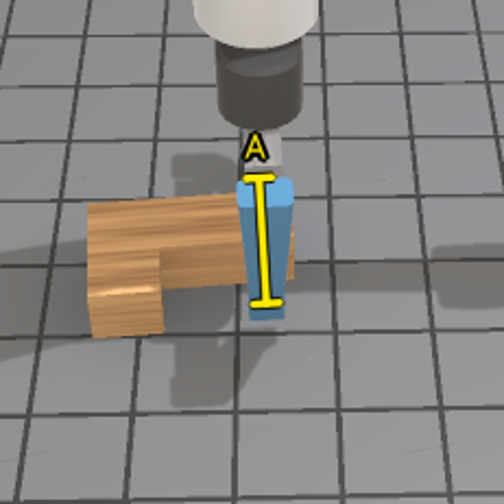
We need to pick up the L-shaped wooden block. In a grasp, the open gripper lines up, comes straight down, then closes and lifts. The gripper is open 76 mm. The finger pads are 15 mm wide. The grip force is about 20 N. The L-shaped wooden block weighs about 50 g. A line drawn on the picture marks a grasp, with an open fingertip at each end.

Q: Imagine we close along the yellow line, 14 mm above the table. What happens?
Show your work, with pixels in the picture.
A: Open fingertips: (258, 178) and (266, 303)
Way in: clear.
The fingers overlap it by 12 mm from their tips.
Width at the pads: 28 mm
Once gripped, the pads press on it head-on.
Weight: about 50 g
Center of mass: (177, 252), 38 mm horizontally from the middle of where it's gripped
The pads can hold that.
Answer: It's held firmly, and lifts cleanly.
